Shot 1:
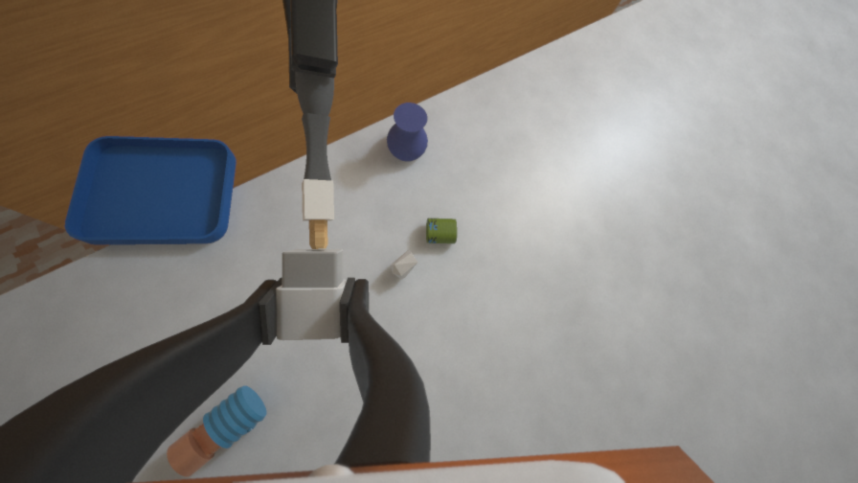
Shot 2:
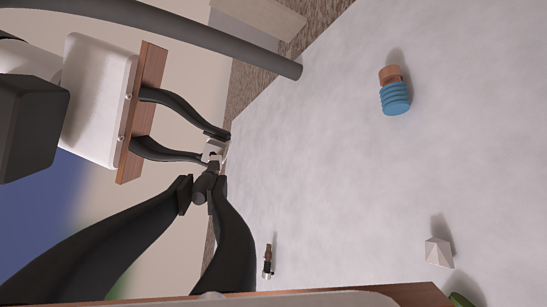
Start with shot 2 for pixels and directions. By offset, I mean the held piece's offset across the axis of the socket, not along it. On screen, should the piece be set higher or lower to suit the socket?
higher
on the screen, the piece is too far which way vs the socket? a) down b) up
a
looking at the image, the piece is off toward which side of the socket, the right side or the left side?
the right side
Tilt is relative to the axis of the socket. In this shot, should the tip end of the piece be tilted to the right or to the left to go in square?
It should be tilted to the right.
